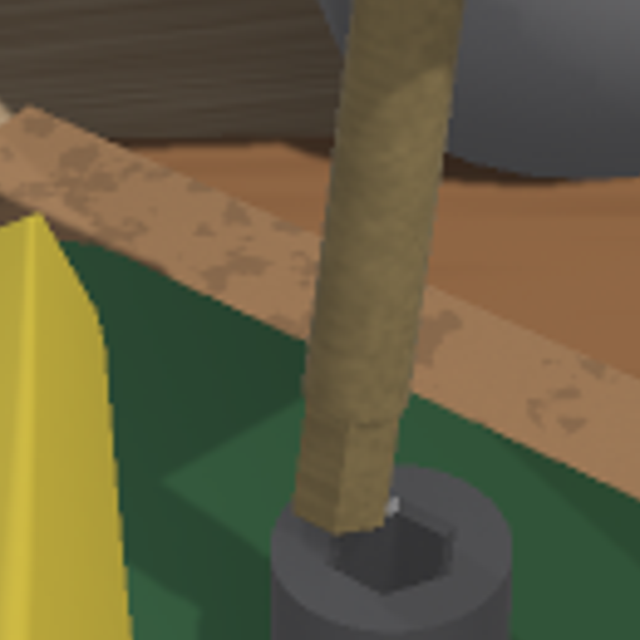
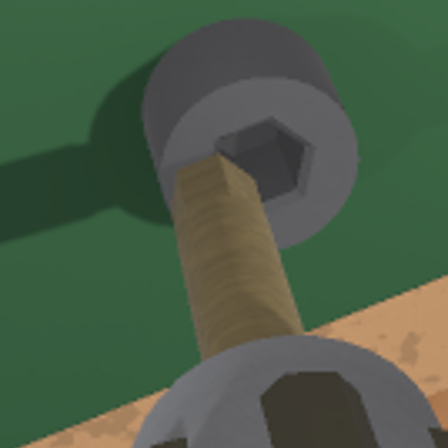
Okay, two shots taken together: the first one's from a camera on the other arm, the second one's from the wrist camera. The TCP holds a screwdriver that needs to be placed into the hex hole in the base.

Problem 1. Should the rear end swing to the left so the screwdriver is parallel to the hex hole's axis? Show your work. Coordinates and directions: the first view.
Tip at (339, 510)
30 mm back along its center line: (388, 151)
If it were straight, that would be at (340, 183)
The difference has a component of 47.9 px to the right
At about 13.86 px/mm, that's 47.9 / 13.86 = 3.5 mm
Its rear end leans asin(3.5 / 30) = 7° that way, so its tip points to the left
Answer: yes

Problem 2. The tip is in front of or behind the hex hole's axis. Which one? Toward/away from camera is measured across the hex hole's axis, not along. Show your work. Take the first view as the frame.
The first view: tip at (339, 510), hex hole at (391, 545)
The second view: tip at (212, 194), hex hole at (260, 169)
Let g be the gap along the axis, d the offset away from the first view's camera, and s the offset to the right in the first view
s ≈ -3.9 mm
In the first view it looks 2.5 mm out along the axis: 0.75 g + 0.67 d + 0.01 s = 2.5
In the second view it looks 0.5 mm out along the axis: 0.55 g - 0.65 d - 0.52 s = 0.5
Solving: g = 0.7 mm, d = 3.0 mm
Answer: behind

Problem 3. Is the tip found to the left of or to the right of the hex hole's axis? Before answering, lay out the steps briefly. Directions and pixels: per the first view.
Tip at (339, 510), hex hole at (391, 545)
Gap along the axis ≈ 0.7 mm
Pushed straight in, it lands at (339, 518)
Its miss has a component of 51.9 px to the left
Scale that way ≈ 13.28 px/mm
Offset = 51.9 / 13.28 = 3.9 mm
Answer: left

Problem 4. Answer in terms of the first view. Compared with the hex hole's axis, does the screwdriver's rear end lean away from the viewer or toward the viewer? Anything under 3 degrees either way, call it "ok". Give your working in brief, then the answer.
Tip at (339, 510)
30 mm back along its center line: (388, 151)
If it were straight, that would be at (340, 183)
The difference has a component of 39.1 px away from the viewer
At about 8.09 px/mm, that's 39.1 / 8.09 = 4.8 mm
Its rear end leans asin(4.8 / 30) = 9° that way, so its tip points toward the viewer
Answer: away

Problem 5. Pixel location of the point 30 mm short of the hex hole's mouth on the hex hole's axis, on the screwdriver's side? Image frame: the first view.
(395, 216)

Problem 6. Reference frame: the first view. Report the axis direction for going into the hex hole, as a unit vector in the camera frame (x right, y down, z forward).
[-0.02, 0.90, 0.44]

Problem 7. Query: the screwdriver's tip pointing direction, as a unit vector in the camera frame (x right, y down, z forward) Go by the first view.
[-0.13, 0.95, 0.28]

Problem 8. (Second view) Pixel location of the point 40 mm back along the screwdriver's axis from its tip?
(270, 409)

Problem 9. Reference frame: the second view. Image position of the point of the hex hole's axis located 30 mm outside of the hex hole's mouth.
(336, 375)

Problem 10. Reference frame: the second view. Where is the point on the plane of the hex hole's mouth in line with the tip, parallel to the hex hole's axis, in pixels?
(210, 189)
